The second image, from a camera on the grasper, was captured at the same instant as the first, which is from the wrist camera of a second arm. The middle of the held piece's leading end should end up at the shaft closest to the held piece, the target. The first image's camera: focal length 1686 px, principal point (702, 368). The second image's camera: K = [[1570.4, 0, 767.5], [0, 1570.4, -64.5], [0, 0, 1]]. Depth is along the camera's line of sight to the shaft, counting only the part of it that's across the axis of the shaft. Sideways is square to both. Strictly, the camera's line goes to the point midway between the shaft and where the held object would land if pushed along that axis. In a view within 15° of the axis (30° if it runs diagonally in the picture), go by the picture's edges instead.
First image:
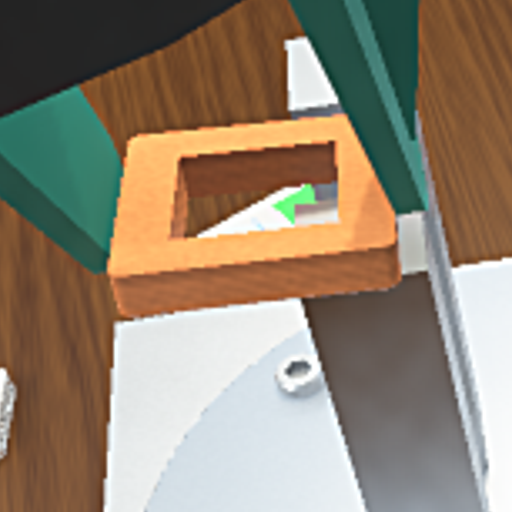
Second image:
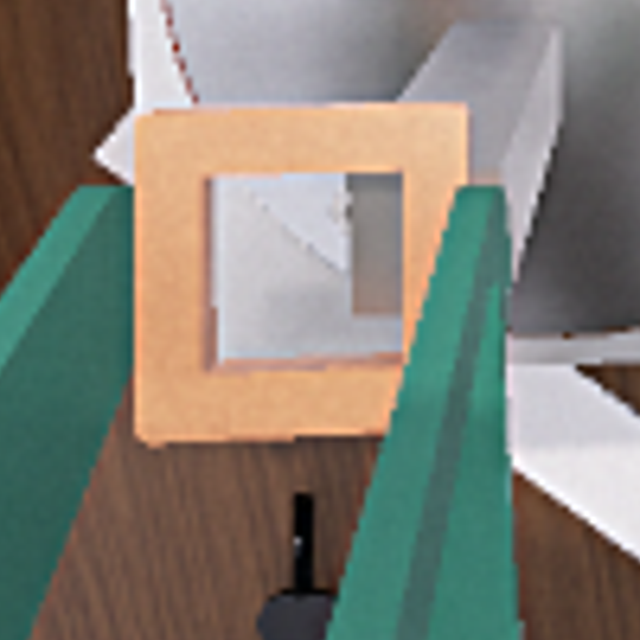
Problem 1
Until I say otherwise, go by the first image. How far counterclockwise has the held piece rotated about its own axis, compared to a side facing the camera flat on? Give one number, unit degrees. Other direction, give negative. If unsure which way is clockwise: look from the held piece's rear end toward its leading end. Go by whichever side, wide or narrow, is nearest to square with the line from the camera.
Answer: -6.9
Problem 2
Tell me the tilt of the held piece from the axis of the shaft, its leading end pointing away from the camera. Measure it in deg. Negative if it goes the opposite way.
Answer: -9.0
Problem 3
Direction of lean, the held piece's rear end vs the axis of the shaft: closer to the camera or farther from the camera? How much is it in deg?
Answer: 9.0 degrees farther
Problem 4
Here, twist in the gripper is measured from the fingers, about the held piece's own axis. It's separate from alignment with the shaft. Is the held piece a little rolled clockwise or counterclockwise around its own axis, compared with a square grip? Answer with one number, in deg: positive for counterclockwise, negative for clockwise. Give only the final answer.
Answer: +0.9
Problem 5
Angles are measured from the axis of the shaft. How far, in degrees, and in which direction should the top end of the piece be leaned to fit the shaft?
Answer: 5.0° to the left
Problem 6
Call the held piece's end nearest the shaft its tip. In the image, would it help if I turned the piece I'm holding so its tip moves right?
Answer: Yes
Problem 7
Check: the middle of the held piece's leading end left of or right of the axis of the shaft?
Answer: Left
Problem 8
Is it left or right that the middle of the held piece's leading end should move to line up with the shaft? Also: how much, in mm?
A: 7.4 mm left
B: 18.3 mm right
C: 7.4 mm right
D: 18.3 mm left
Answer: C
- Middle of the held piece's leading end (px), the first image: (264, 230)
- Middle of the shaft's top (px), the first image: (359, 236)
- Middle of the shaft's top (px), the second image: (426, 243)
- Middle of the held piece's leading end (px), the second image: (313, 261)
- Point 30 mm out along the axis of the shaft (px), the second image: (338, 429)
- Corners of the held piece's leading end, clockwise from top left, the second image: (149, 107), (471, 100), (473, 411), (150, 427)
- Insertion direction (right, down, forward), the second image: [-0.06, -0.14, 0.99]
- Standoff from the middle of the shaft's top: 2.6 mm
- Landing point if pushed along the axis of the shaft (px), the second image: (321, 248)
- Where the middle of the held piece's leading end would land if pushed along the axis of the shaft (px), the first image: (272, 252)
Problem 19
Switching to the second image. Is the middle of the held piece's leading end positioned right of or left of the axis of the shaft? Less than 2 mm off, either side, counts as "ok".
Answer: Left
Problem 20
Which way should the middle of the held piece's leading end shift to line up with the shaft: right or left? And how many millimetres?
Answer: 6.3 mm right
